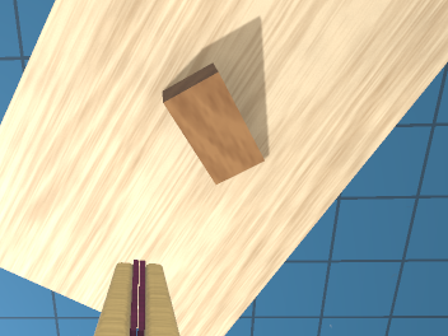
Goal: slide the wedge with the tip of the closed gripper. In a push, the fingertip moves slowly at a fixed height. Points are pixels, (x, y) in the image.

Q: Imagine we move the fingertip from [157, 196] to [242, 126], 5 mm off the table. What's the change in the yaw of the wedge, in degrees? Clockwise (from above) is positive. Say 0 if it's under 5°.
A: -54
